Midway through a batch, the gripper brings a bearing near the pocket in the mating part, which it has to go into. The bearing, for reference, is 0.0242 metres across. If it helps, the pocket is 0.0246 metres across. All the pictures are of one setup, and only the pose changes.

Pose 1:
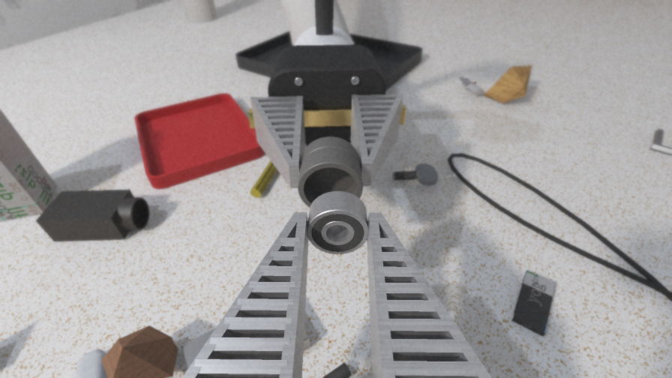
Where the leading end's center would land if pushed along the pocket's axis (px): (337, 189)
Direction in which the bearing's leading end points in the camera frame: [0.01, -0.58, 0.81]

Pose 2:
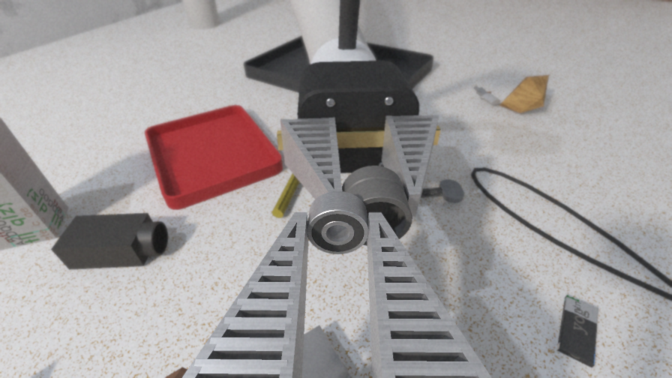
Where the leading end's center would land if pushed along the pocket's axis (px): (337, 213)
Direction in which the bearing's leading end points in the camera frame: [0.01, -0.58, 0.81]

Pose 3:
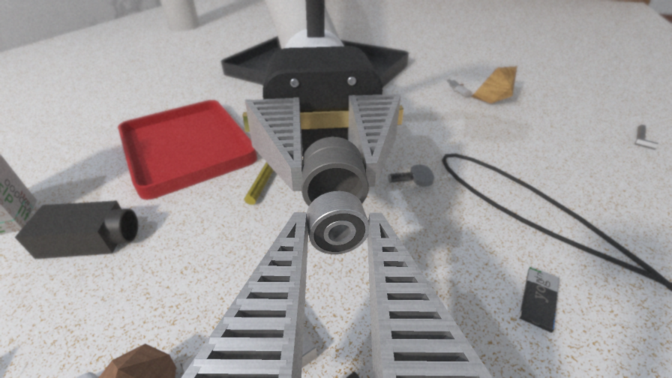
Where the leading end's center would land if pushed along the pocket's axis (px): (333, 196)
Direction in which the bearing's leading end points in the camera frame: [-0.17, -0.57, 0.81]

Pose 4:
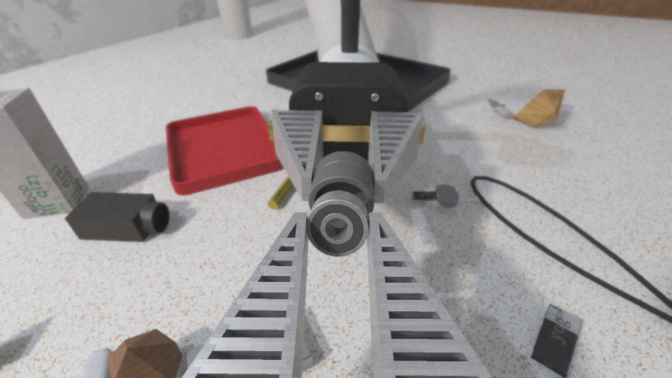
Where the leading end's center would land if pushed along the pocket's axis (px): (341, 200)
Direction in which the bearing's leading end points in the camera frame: [0.09, -0.27, 0.96]

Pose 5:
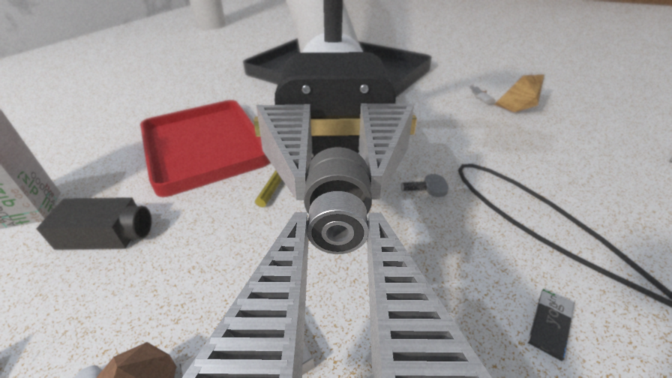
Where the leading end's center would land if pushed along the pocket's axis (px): (337, 203)
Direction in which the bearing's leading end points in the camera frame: [0.01, -0.58, 0.81]

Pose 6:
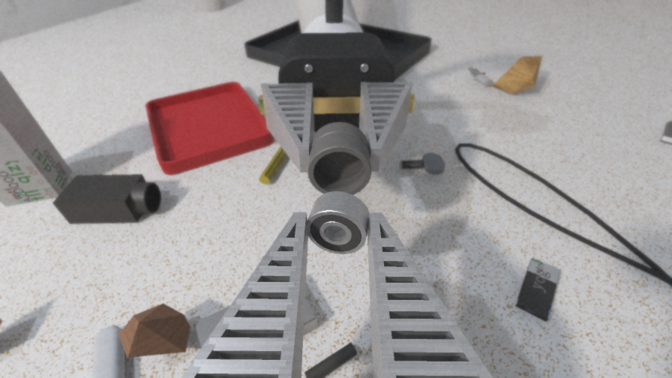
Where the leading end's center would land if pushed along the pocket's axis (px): (340, 179)
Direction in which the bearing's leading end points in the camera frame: [0.20, -0.60, 0.77]

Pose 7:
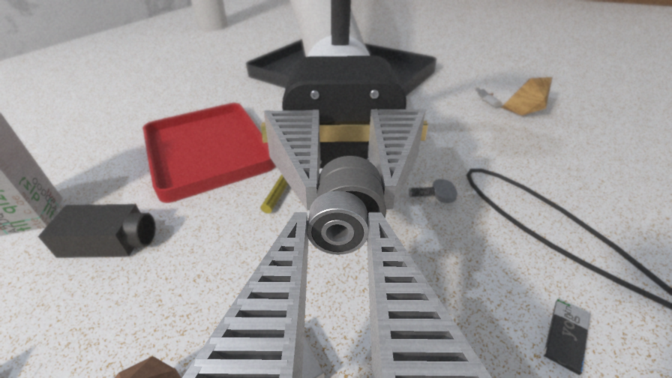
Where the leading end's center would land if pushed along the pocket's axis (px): (338, 213)
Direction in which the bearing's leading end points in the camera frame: [0.03, -0.55, 0.83]

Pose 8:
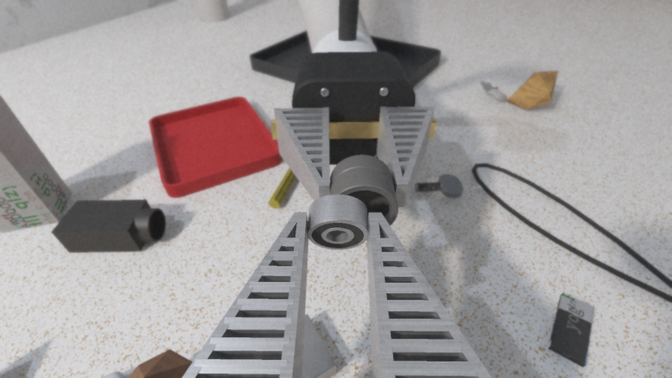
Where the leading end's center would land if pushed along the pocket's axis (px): (337, 205)
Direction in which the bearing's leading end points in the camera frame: [0.01, -0.79, 0.62]
